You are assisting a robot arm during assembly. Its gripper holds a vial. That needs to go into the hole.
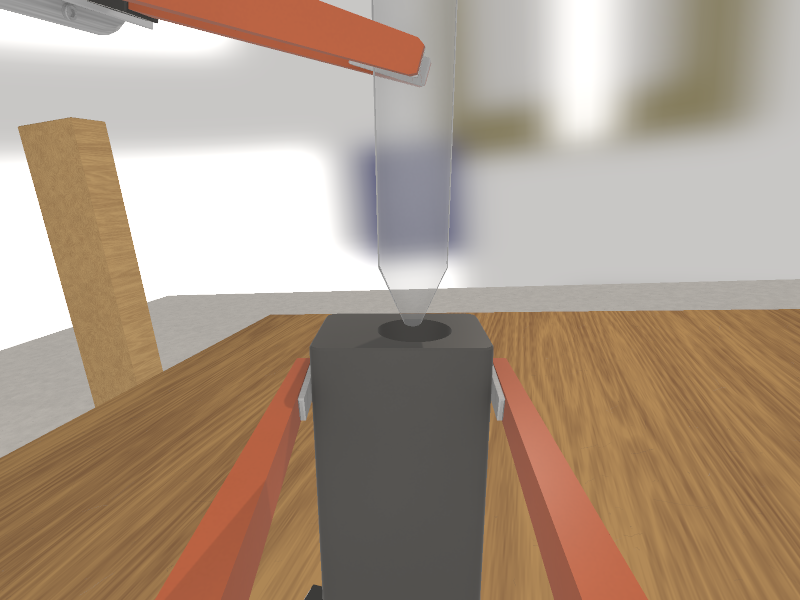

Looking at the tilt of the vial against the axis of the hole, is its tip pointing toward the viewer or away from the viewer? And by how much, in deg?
8° away
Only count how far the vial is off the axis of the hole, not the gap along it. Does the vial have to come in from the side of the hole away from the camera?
Yes
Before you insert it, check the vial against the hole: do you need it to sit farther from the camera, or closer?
Closer
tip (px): (412, 322)
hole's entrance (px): (414, 329)
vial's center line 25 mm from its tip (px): (412, 252)
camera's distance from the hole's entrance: 15.1 cm
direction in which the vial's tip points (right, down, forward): [0.00, 0.93, 0.38]
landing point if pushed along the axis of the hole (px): (412, 327)
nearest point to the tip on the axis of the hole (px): (414, 325)
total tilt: 8°
